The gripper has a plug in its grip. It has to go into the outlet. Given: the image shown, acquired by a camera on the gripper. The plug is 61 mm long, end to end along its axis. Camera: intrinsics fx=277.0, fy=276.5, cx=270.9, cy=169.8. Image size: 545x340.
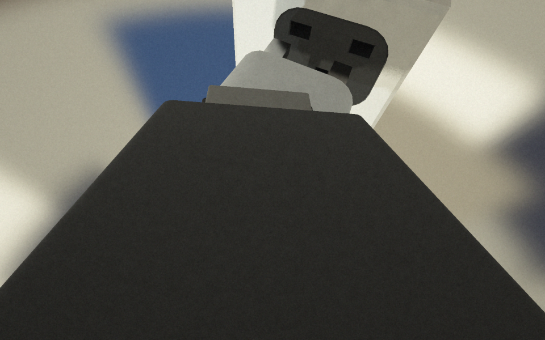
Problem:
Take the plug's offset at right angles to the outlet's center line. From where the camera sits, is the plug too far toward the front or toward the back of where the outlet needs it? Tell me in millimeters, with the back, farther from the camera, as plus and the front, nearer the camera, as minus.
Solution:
+3 mm
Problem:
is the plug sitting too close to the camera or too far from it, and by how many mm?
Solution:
too far from the camera, 3 mm
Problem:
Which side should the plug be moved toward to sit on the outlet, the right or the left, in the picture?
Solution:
right
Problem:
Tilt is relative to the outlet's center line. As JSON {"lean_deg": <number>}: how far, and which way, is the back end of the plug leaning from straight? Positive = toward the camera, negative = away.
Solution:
{"lean_deg": 6.2}
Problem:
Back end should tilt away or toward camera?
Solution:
away
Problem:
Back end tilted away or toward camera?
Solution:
toward
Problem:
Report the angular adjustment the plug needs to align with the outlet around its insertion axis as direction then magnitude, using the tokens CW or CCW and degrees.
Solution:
CCW 2.6
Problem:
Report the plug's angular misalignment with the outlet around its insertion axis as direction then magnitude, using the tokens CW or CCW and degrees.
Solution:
CW 2.6
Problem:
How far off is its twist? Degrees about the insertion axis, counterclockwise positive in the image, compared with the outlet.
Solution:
-2.6
